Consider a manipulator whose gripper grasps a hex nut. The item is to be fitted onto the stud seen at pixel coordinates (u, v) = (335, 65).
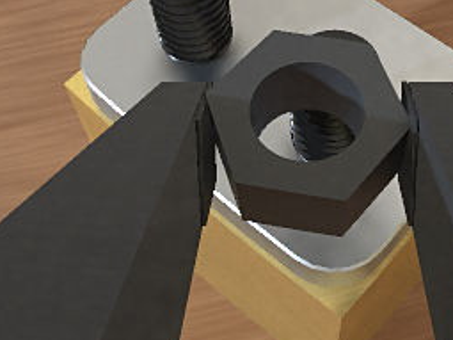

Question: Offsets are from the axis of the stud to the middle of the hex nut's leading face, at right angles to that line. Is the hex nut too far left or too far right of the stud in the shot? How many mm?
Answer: Left, 4.1 mm
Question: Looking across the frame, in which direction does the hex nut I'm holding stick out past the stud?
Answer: To the left.
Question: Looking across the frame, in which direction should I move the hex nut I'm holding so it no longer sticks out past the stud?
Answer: To the right.
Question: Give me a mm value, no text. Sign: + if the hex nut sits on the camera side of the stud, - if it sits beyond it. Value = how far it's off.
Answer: 17.5
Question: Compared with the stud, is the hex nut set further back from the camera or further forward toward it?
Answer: Further forward
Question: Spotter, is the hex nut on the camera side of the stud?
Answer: Yes
